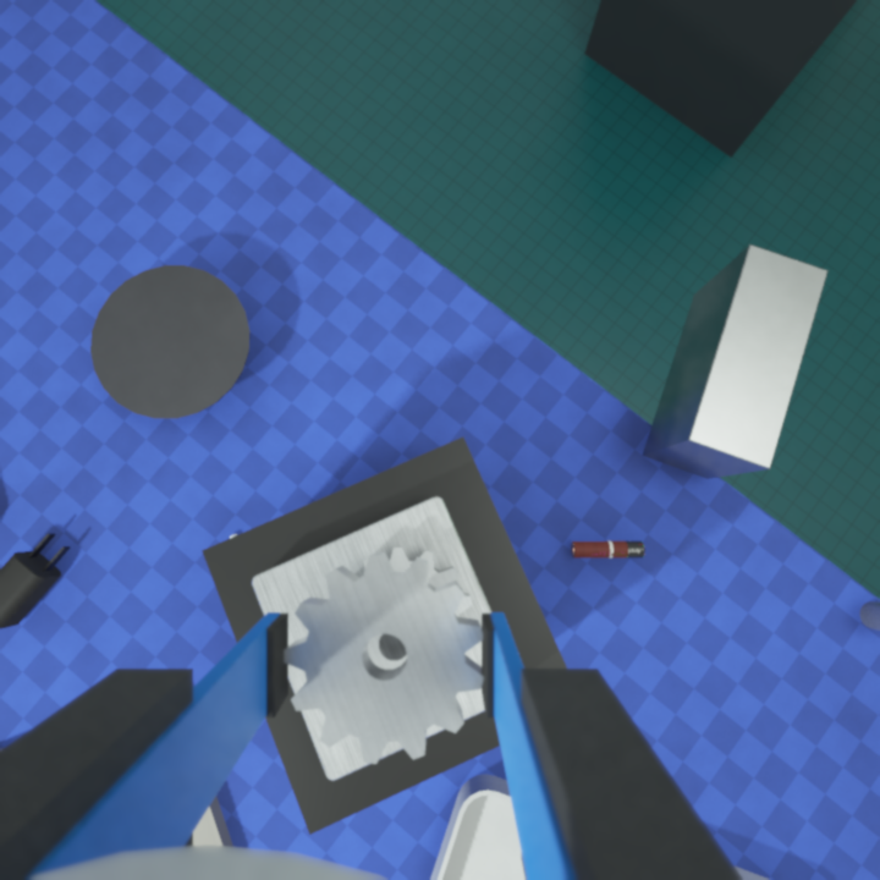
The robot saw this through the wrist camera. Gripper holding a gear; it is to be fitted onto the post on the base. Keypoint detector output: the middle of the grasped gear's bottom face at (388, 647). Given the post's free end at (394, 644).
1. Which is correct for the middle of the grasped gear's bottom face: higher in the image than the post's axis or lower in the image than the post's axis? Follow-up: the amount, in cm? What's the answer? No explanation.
0.11 cm higher
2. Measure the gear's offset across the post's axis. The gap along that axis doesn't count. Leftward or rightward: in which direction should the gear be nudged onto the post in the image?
Rightward
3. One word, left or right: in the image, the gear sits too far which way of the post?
left
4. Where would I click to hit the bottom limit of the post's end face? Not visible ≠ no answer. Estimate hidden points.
(394, 660)
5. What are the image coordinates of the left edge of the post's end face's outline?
(378, 644)
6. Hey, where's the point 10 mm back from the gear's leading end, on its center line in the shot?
(385, 655)
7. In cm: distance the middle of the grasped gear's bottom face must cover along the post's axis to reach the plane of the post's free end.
Can't tell exactly when looking along the axis: probably 0.00 to 1.30 cm. A side view would settle it.
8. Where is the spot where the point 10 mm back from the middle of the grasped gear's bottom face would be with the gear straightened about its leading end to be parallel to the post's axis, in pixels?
(385, 655)
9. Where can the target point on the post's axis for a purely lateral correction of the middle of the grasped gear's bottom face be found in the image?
(391, 651)
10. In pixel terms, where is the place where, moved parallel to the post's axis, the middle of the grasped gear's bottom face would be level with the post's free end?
(391, 640)
